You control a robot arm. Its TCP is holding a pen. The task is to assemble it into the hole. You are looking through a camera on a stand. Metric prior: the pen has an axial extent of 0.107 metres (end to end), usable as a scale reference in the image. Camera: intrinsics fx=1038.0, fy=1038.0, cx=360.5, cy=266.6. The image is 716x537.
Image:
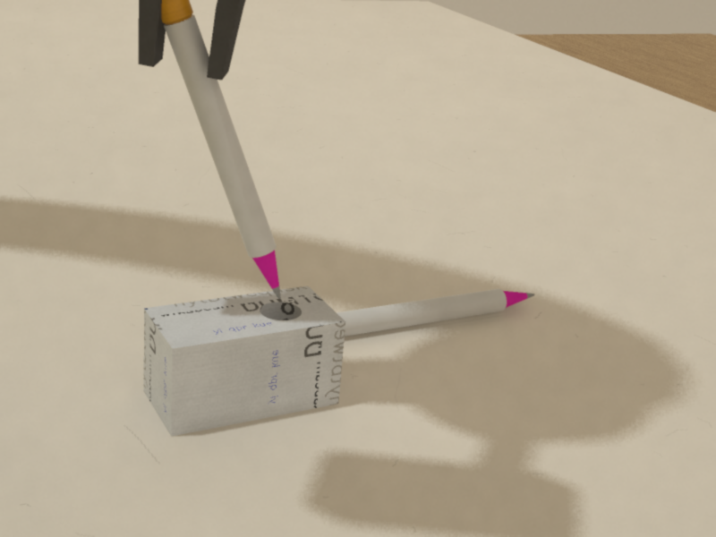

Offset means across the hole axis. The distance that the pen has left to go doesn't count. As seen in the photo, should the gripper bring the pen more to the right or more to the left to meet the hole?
It should bring it more to the right.

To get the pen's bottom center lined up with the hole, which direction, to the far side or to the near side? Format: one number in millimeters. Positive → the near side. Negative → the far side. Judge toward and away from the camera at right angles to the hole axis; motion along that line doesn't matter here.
-4.8

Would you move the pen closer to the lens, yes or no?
No

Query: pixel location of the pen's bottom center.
(279, 298)

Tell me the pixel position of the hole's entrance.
(280, 311)

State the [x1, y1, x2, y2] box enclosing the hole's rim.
[259, 302, 301, 320]

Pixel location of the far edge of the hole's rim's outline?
(281, 302)

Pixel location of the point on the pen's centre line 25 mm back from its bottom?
(255, 232)

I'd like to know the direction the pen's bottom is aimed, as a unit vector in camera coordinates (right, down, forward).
[0.28, 0.88, 0.39]

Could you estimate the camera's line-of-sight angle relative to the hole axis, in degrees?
64 degrees

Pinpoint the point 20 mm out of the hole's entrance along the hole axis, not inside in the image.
(283, 257)

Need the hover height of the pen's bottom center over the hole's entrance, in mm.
7.2 mm

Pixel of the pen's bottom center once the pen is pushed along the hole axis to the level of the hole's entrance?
(278, 317)

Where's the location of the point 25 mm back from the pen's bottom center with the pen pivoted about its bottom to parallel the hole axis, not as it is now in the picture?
(283, 229)
